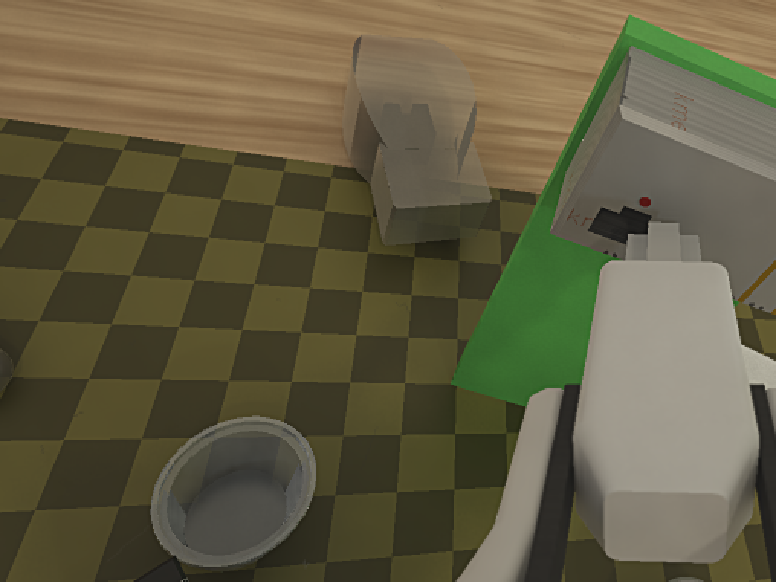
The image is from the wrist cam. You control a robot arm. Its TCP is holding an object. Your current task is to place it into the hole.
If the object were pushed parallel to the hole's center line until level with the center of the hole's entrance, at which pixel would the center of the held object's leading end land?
(665, 226)
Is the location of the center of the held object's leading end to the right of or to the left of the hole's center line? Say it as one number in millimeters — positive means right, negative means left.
+6.8
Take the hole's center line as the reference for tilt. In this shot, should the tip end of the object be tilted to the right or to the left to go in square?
It should be tilted to the right.
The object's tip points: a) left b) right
a
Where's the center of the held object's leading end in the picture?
(662, 251)
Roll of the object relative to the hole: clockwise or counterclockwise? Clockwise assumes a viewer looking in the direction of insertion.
Counterclockwise
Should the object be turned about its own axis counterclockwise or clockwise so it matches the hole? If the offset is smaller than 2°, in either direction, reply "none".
Clockwise
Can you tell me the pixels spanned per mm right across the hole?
5.7
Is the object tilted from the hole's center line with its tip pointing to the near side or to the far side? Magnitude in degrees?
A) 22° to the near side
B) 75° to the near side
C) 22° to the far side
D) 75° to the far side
C
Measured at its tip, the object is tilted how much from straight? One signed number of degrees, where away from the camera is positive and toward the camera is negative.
+22°
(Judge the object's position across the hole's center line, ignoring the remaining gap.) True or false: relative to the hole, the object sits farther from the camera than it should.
False
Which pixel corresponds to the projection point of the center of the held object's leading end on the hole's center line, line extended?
(621, 255)
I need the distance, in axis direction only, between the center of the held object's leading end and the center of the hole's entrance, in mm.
5.7 mm
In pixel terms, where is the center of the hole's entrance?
(625, 230)
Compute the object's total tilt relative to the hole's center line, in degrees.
22°
